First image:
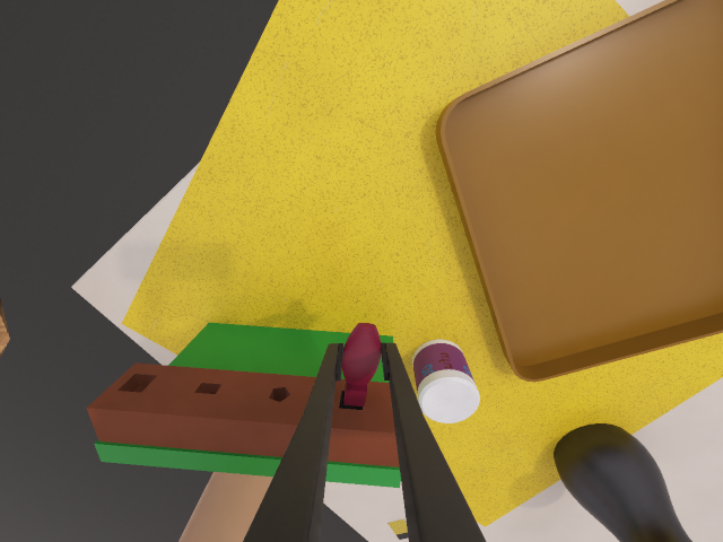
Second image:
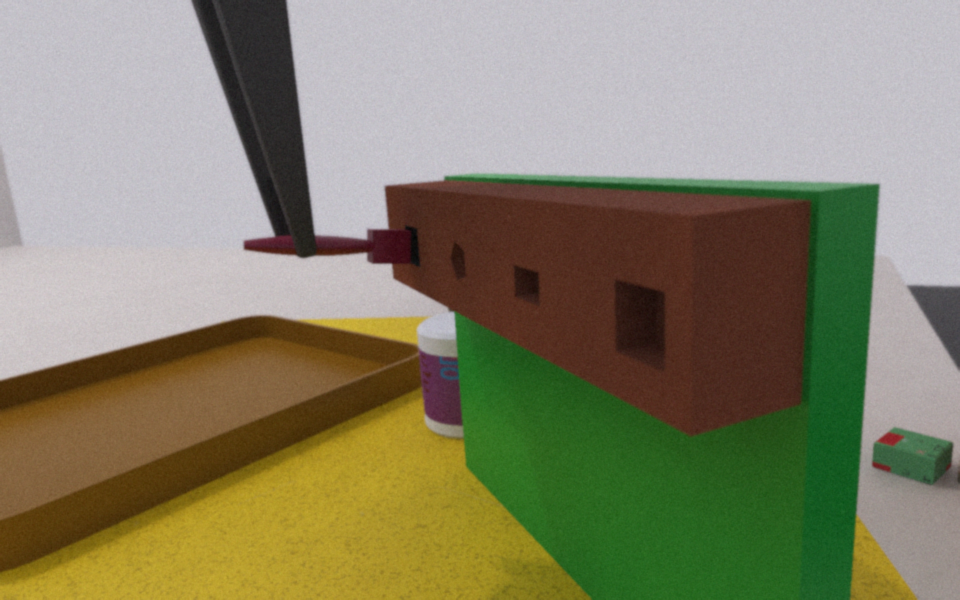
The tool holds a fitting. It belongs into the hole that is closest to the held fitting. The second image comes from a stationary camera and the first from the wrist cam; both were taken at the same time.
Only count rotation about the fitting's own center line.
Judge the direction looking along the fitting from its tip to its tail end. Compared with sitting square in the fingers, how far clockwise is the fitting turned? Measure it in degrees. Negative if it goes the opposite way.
-0.9
